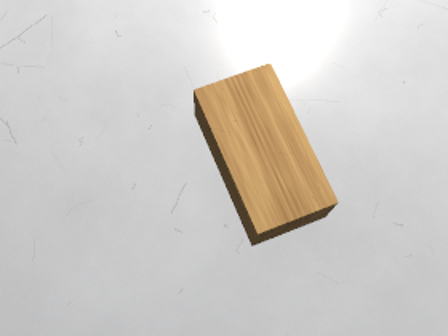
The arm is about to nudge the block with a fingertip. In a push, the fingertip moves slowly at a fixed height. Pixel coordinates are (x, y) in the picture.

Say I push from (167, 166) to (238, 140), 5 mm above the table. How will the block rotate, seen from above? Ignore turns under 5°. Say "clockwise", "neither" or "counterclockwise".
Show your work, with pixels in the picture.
In the picture, it goes mostly right.
The center of mass is at (261, 155). Projected to the push's height, it's at (259, 160).
The push's line passes above the center of mass.
Pushing right, above the center of mass, turns it clockwise.
Answer: clockwise
